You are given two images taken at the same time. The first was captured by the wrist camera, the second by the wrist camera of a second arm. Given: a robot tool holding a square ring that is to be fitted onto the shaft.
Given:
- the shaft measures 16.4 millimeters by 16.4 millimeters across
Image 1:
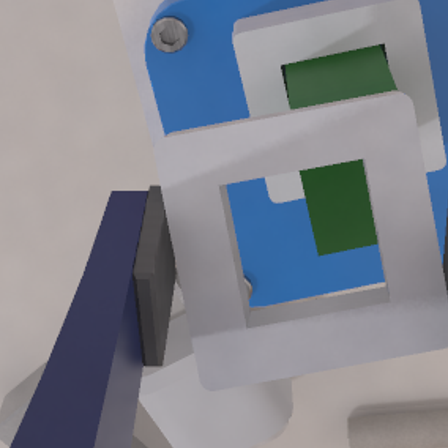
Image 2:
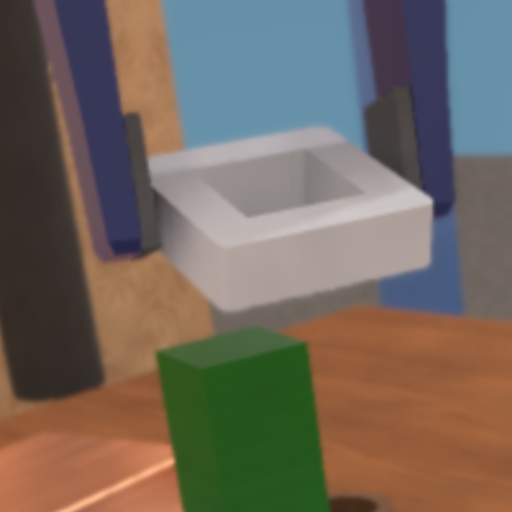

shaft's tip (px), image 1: x=364, y=193
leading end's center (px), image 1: x=305, y=231
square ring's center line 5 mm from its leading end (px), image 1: x=305, y=238
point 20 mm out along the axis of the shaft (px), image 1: x=380, y=258
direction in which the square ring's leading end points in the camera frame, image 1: [0.00, -0.10, 1.00]
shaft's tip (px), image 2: x=229, y=346
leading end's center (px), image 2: x=277, y=244
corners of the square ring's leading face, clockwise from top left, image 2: x=129, y=223, x=324, y=184, x=433, y=266, x=223, y=315
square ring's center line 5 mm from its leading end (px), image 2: x=277, y=210
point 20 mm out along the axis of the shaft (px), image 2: x=207, y=202
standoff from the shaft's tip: 0.013 m
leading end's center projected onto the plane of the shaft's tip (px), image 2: x=290, y=335
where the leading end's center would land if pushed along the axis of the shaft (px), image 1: x=300, y=191

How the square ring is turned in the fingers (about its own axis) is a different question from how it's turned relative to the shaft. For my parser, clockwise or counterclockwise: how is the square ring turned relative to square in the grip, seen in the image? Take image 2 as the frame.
counterclockwise

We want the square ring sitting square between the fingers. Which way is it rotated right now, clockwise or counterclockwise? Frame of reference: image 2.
Right now it's rotated counterclockwise, by 11°.

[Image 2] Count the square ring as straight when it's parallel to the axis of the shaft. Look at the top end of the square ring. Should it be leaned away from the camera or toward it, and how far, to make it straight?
Away from the camera, 15 degrees

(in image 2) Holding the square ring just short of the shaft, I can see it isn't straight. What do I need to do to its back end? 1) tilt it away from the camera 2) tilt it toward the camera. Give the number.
1

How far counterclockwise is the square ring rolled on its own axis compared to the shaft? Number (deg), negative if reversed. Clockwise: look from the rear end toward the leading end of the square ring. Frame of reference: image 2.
-1

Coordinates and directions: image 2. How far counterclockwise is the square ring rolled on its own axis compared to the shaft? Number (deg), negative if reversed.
-1

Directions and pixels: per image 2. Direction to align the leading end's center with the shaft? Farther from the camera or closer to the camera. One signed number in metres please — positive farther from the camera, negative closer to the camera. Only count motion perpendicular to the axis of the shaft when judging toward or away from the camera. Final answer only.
-0.002

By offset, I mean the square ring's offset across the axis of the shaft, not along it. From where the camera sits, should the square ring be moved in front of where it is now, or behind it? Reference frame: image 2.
in front

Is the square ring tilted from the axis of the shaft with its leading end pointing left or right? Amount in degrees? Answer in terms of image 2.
left, 7 degrees

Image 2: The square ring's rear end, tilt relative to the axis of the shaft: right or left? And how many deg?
right, 7 degrees
